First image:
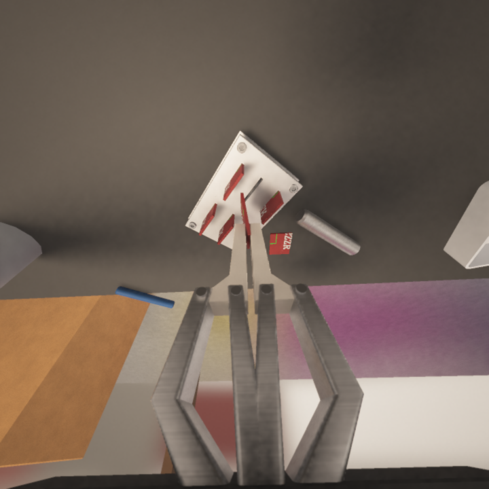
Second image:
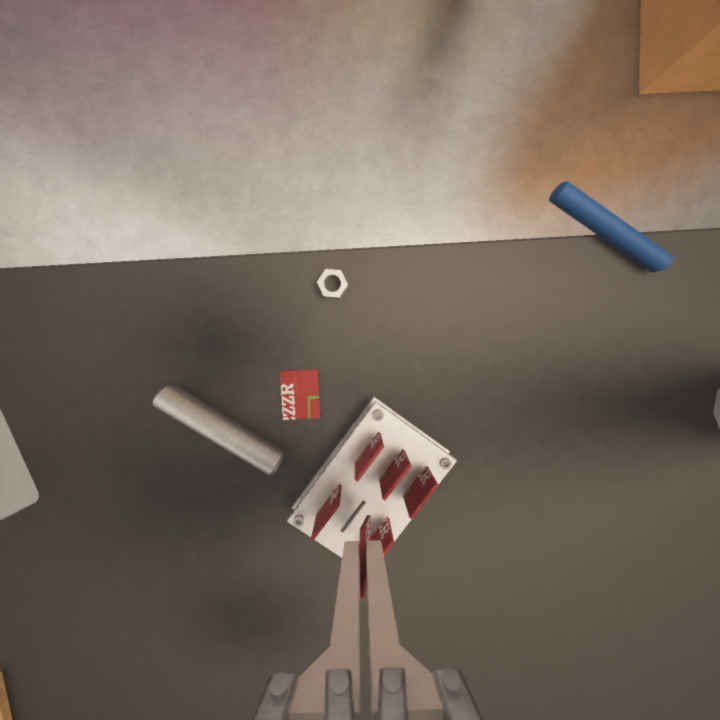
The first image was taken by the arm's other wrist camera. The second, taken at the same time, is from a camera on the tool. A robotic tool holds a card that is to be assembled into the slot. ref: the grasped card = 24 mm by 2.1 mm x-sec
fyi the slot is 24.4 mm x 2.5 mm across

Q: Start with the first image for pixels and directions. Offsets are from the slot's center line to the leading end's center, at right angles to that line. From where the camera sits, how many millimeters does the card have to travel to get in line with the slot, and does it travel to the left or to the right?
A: 9 mm, to the right

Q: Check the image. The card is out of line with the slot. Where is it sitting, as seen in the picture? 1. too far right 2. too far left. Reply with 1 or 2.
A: 2

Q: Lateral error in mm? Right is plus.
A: -9 mm

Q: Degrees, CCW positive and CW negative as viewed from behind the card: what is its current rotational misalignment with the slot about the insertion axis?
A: 37.4°

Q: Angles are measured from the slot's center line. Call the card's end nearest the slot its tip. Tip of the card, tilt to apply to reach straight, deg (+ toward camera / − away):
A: -26.1°

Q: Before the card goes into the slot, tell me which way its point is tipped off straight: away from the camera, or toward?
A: Toward

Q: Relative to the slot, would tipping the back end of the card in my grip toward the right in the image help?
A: No
